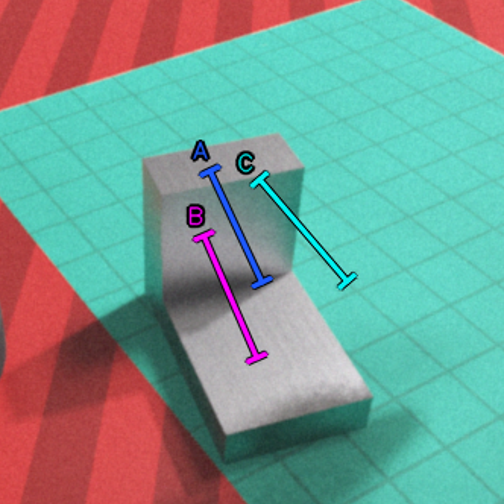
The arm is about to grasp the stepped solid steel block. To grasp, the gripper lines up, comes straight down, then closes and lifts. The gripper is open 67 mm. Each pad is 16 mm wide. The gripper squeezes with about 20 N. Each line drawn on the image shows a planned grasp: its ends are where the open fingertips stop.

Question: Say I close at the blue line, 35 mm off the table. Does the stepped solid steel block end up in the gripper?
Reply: Yes.
